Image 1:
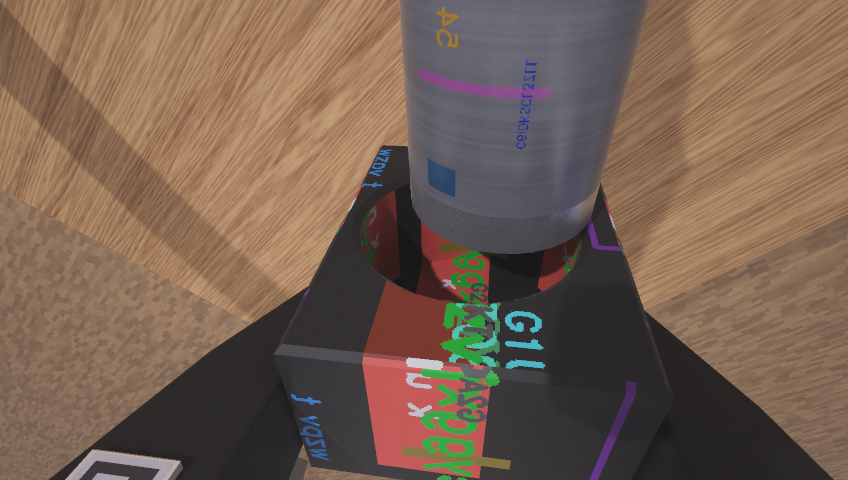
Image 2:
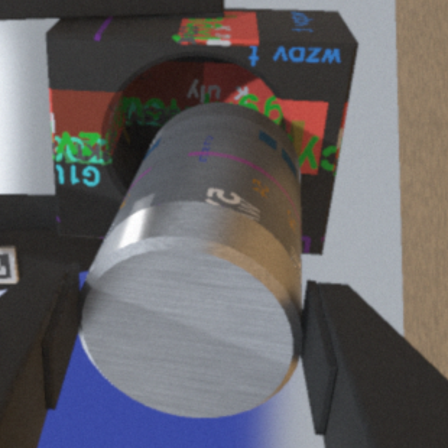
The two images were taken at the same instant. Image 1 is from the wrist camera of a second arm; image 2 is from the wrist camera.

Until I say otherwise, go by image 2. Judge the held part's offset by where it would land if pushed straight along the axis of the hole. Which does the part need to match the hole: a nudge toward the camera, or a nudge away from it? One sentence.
It needs a nudge toward the camera.

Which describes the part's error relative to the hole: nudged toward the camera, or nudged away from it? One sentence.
It's nudged away from the camera.

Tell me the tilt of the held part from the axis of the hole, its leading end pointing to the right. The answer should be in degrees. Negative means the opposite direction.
5

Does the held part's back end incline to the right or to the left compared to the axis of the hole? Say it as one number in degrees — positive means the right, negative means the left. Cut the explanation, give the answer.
-5

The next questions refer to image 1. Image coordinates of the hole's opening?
(469, 221)

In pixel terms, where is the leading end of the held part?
(499, 198)

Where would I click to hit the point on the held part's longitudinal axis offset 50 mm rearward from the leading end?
(517, 14)

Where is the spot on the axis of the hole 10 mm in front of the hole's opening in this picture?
(470, 190)

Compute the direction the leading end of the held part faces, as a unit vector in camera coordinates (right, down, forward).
[0.03, 0.75, 0.66]

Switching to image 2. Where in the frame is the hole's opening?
(195, 146)

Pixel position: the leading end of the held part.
(221, 172)

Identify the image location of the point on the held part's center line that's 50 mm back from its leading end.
(204, 249)

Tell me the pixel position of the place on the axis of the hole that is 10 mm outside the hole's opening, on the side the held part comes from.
(193, 158)

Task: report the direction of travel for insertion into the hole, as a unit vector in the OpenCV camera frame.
[0.15, -0.47, 0.87]

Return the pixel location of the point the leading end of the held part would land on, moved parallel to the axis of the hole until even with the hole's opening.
(222, 169)

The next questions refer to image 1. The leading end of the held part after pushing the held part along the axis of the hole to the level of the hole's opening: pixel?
(498, 204)
